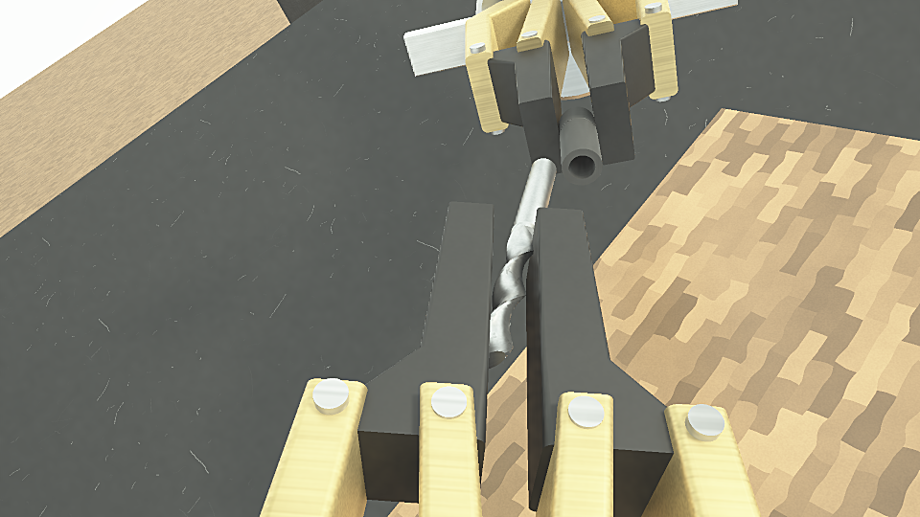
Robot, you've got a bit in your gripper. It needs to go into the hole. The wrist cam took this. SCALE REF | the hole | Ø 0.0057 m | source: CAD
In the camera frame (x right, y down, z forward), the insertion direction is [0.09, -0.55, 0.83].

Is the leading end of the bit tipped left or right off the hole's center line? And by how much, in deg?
right, 7°
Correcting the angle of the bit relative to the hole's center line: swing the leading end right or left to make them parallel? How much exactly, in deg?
left, 7°
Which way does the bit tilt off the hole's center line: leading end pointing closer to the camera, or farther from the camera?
farther
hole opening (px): (582, 167)
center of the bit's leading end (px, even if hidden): (544, 168)
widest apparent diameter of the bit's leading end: 20 px
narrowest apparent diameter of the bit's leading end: 18 px
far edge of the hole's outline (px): (582, 178)
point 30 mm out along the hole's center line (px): (590, 241)
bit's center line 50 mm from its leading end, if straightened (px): (546, 312)
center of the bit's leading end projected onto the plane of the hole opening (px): (544, 165)
